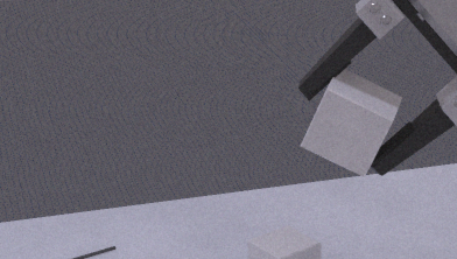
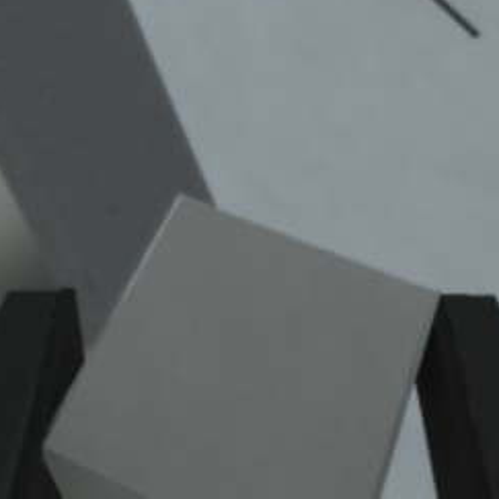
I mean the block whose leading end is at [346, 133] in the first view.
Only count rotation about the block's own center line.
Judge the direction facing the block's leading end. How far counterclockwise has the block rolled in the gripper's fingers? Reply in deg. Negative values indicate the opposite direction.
23
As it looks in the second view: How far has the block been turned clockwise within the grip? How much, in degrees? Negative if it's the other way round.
23
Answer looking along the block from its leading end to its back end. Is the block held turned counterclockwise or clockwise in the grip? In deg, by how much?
23° counterclockwise
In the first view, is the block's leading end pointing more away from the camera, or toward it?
Toward
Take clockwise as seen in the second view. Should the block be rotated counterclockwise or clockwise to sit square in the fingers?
Counterclockwise
